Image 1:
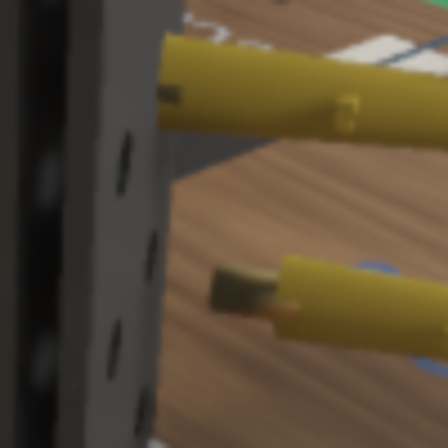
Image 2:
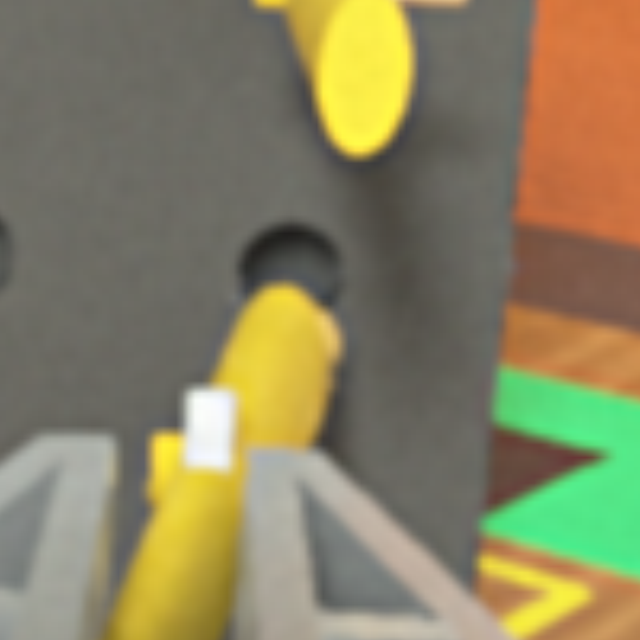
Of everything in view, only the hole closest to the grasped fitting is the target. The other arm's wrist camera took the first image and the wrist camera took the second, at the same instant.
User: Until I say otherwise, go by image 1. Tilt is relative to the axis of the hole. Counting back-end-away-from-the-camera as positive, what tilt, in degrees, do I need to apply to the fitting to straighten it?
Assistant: 8 degrees

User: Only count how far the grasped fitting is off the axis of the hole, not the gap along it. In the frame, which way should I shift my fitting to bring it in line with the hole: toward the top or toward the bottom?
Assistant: top

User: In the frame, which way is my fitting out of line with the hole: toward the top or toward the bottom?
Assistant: bottom

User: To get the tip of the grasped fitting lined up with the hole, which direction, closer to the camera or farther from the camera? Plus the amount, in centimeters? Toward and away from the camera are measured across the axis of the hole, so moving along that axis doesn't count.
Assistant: Closer, 0.15 cm
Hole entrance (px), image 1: [150, 258]
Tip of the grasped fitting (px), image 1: [215, 286]
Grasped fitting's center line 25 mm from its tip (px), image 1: [396, 315]
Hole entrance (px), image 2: [290, 274]
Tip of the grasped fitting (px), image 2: [290, 346]
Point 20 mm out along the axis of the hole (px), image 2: [297, 347]
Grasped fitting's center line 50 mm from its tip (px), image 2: [191, 568]
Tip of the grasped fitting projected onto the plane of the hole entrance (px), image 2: [287, 312]
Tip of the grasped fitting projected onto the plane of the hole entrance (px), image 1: [149, 277]

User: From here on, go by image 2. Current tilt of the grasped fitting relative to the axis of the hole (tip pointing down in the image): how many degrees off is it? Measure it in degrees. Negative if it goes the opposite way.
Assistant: 3

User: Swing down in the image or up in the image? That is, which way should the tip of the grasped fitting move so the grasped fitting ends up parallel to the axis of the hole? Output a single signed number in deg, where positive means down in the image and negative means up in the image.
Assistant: -3
